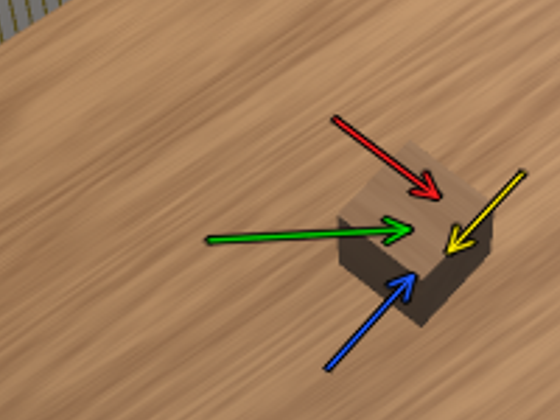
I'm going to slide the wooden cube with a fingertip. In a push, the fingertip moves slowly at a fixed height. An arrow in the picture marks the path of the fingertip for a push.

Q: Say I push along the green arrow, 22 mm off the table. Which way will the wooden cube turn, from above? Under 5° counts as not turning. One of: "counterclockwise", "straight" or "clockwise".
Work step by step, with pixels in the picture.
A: The push goes from [209, 240] to [408, 229].
In the picture, it goes mostly right.
The center of mass is at [415, 234]. Projected to the push's height, it's at [415, 229].
The push's line passes through the center of mass.
Pushing right, through the center of mass, slides it with almost no turn.
Answer: straight
